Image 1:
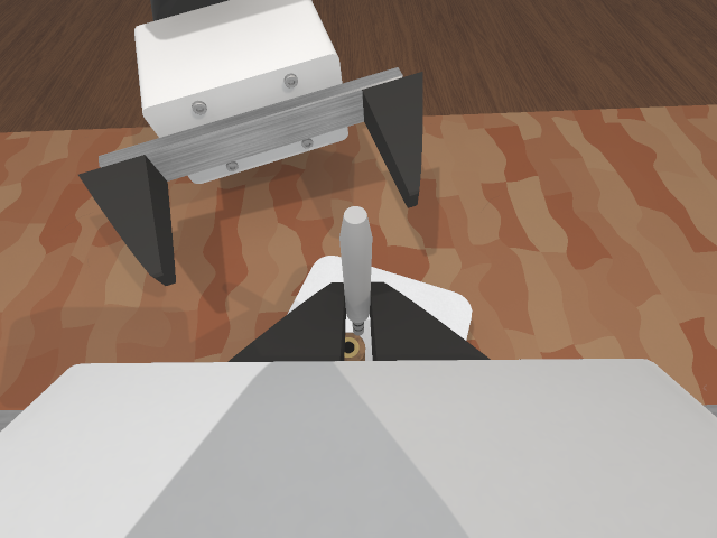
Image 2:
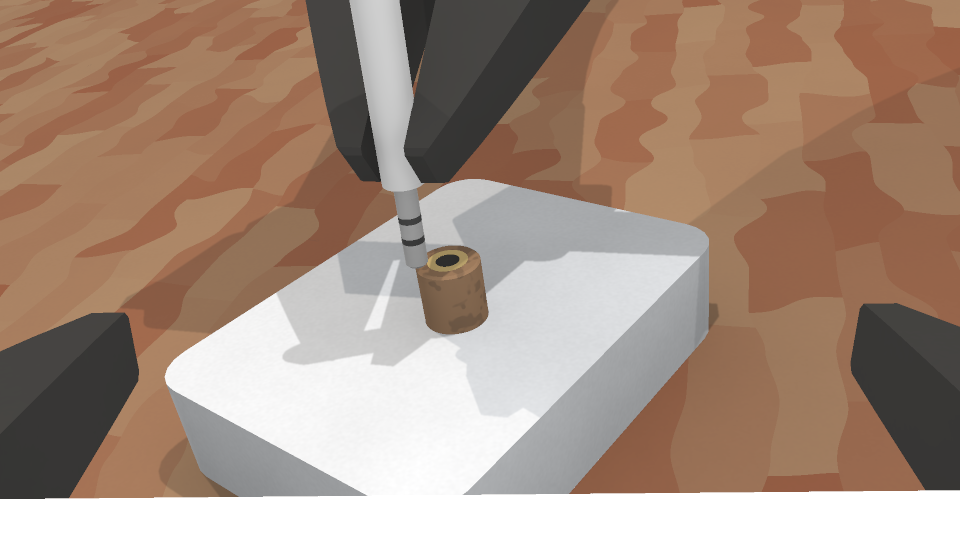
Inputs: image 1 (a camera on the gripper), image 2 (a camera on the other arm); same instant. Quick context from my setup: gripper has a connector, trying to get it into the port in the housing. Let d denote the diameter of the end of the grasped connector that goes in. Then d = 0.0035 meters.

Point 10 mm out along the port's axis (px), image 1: (347, 334)
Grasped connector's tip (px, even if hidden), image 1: (358, 331)
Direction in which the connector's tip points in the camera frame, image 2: [0.11, 0.87, 0.49]

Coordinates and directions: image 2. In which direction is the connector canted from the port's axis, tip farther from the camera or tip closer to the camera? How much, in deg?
1° closer
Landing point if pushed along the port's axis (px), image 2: (419, 274)
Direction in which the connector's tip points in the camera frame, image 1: [0.02, 0.53, 0.85]
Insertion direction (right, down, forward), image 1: [0.01, 0.56, 0.83]
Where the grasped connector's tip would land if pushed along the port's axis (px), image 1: (358, 333)
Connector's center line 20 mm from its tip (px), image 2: (397, 144)

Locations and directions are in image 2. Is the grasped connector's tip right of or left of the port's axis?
Left
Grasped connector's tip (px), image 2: (417, 264)
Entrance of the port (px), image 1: (348, 347)
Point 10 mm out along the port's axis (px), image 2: (438, 204)
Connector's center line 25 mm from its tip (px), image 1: (357, 293)

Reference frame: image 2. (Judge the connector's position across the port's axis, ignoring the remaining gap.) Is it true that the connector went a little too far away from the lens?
No
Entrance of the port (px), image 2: (447, 260)

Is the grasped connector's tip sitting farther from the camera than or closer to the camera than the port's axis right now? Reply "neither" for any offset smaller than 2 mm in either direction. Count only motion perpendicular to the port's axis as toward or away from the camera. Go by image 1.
Farther
